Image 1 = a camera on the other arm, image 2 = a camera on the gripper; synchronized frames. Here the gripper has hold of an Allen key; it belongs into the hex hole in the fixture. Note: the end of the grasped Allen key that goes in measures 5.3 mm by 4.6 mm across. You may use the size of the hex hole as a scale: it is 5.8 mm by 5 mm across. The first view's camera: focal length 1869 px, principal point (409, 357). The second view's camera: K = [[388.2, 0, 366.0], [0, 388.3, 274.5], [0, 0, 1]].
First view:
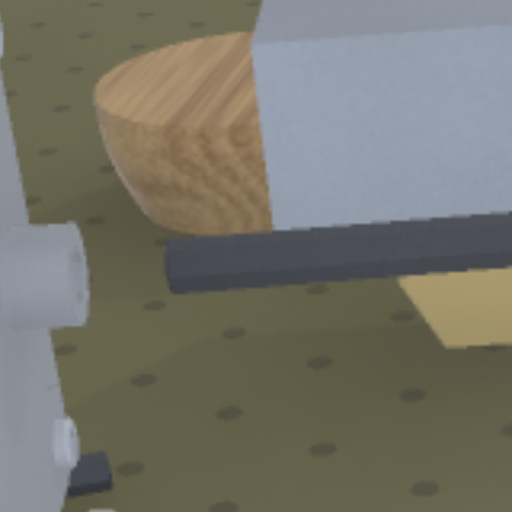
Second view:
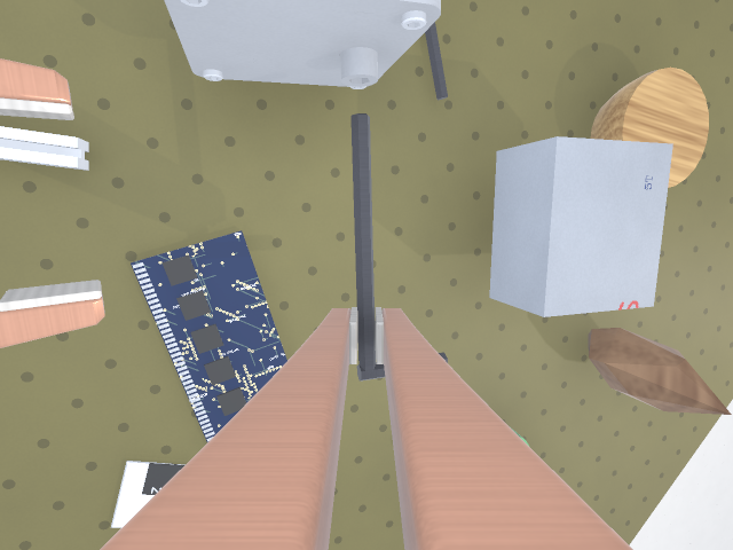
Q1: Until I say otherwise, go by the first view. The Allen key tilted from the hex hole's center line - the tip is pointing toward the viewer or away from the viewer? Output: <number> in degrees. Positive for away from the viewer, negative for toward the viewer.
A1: 0
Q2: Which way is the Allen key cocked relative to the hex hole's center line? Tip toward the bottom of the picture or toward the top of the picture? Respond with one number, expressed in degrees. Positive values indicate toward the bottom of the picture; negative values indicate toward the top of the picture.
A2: 0
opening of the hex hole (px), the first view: (78, 274)
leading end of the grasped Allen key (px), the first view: (168, 267)
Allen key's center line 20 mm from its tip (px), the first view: (377, 250)
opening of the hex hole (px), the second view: (359, 80)
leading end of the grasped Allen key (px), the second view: (360, 115)
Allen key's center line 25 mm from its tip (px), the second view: (363, 209)
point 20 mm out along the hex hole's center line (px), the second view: (361, 159)
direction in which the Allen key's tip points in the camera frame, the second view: [-0.03, -0.99, -0.17]
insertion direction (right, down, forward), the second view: [-0.03, -0.99, -0.17]
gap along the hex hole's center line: 8.6 mm
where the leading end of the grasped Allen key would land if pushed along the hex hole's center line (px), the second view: (359, 80)
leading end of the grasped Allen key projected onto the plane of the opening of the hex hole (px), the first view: (78, 274)
